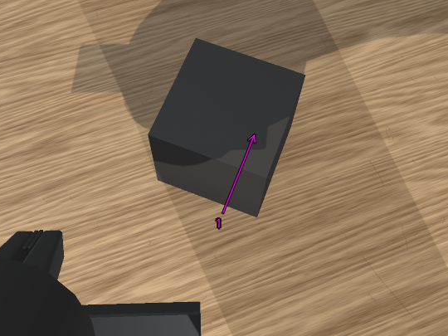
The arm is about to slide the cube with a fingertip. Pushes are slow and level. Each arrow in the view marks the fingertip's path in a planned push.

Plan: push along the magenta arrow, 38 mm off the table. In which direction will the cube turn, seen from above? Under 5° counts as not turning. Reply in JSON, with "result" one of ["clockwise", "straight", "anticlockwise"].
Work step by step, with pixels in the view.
The push goes from [222, 212] to [254, 135].
In the view, it goes mostly up.
The center of mass is at [227, 130]. Projected to the push's height, it's at [227, 125].
The push's line passes right of the center of mass.
Pushing up, right of the center of mass, turns it counterclockwise.
Answer: {"result": "anticlockwise"}
